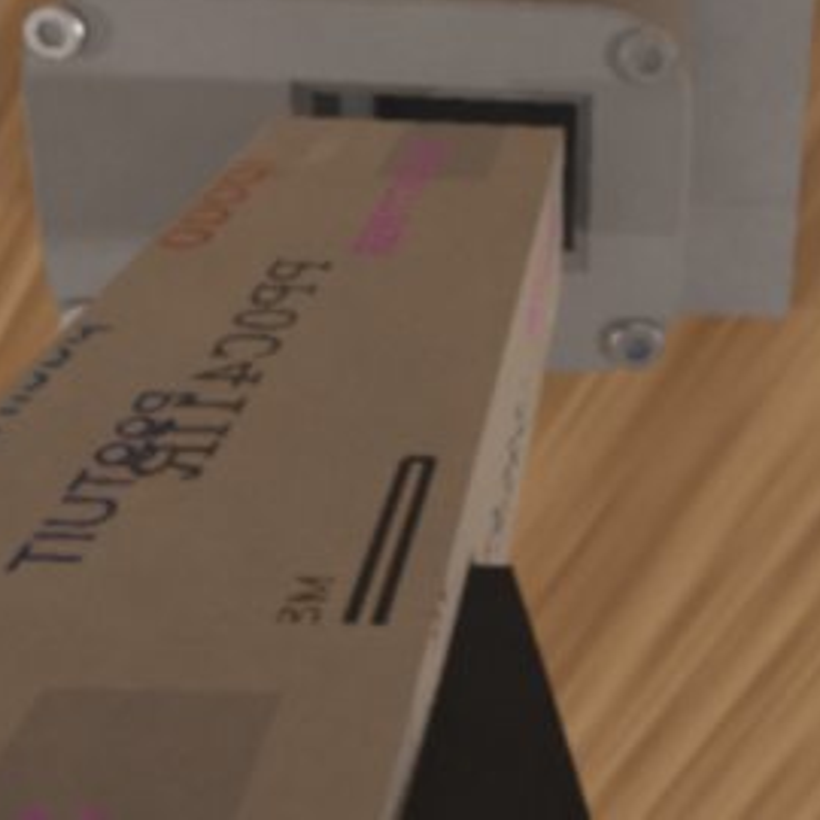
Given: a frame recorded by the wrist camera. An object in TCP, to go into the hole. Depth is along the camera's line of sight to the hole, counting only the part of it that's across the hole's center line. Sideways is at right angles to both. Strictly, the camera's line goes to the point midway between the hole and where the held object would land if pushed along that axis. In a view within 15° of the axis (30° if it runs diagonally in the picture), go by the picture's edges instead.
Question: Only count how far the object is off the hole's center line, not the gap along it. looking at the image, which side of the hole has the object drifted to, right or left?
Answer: left
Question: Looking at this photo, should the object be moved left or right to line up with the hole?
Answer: It should be moved right.
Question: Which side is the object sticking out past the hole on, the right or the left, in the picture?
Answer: left
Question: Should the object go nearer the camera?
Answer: No
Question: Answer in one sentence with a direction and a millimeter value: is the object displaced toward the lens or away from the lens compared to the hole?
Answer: It is displaced 2.2 mm toward the lens.
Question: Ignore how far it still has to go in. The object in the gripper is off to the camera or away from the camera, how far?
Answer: To the camera, 2.2 mm.
